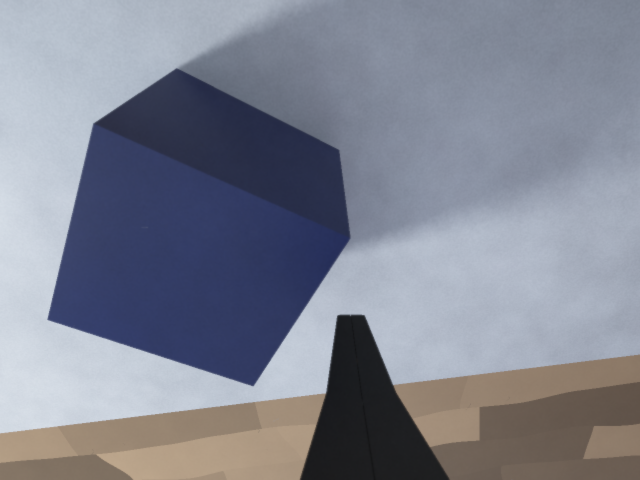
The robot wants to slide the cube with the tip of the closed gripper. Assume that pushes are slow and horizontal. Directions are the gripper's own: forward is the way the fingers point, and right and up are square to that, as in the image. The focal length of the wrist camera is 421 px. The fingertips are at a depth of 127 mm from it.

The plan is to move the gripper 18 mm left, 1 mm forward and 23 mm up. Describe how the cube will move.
It slides, and turns counterclockwise by about 15° (seen from above).
